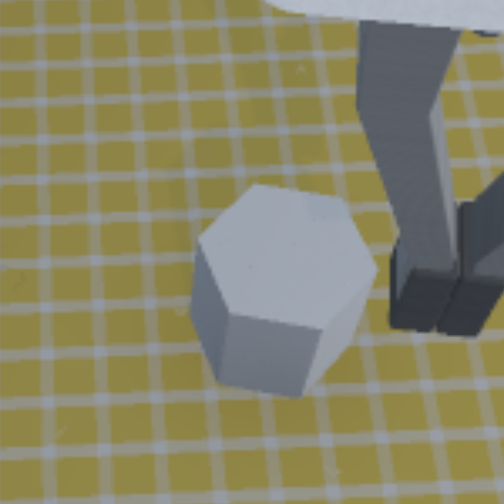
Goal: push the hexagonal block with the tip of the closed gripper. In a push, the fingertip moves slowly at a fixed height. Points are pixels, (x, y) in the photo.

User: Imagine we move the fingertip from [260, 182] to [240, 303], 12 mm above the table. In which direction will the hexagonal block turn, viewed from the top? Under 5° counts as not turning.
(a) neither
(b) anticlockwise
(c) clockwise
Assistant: b
